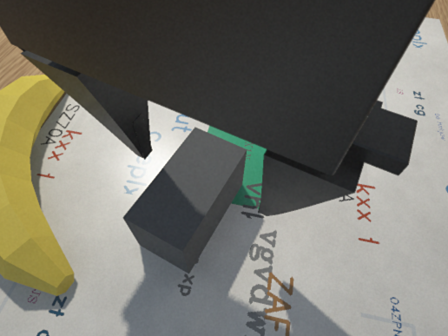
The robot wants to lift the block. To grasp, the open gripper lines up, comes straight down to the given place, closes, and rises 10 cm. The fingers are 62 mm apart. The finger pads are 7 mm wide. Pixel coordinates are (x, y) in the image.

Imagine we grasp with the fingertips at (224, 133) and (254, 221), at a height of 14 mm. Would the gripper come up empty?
Yes
